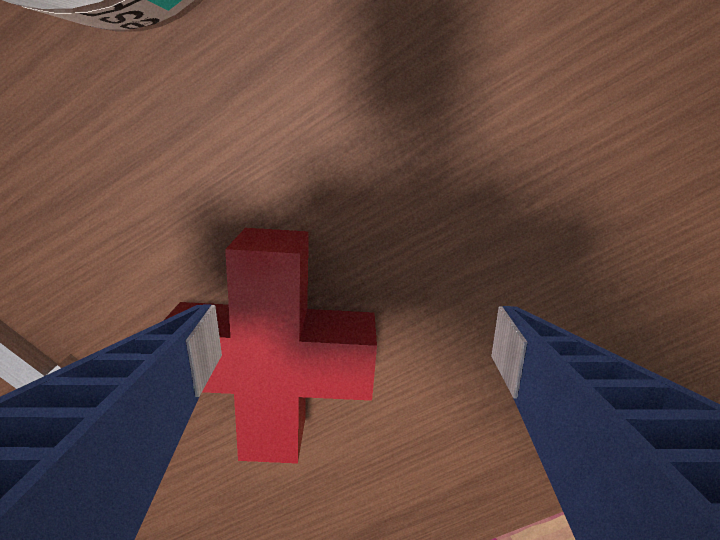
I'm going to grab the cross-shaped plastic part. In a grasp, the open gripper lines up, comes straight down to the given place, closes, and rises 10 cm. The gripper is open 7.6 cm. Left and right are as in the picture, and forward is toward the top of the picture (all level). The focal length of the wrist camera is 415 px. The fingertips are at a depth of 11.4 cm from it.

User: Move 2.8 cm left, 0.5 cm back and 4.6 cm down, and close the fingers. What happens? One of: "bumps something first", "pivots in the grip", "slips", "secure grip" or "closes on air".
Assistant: secure grip

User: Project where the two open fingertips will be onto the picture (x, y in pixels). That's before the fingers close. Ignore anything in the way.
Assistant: [185, 281] and [383, 282]

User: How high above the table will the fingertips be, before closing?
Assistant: 0.9 cm

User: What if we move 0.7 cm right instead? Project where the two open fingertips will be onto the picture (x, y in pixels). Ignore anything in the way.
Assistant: [244, 330] and [519, 331]

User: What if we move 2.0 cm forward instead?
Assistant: [208, 260] and [504, 262]
